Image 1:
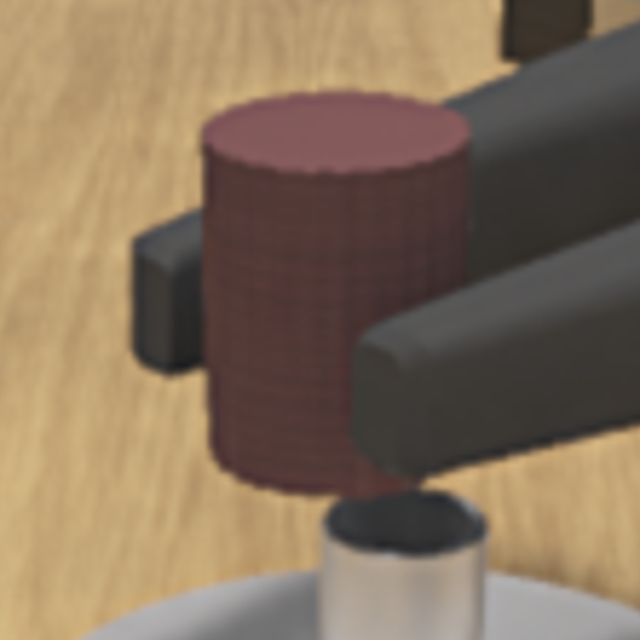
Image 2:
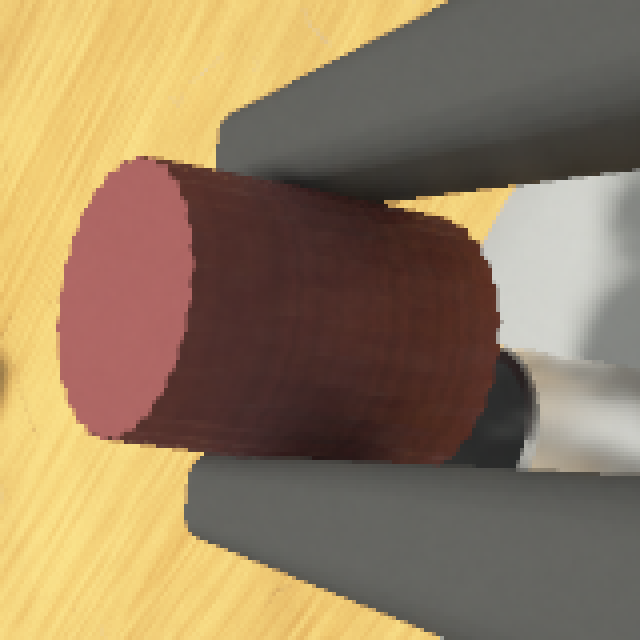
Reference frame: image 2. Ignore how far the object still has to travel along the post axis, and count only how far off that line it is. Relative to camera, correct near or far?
Near
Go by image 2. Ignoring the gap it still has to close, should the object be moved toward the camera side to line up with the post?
Yes
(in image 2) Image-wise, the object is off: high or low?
High
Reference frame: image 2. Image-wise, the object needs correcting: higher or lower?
Lower
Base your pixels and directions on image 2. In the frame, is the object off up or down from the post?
up
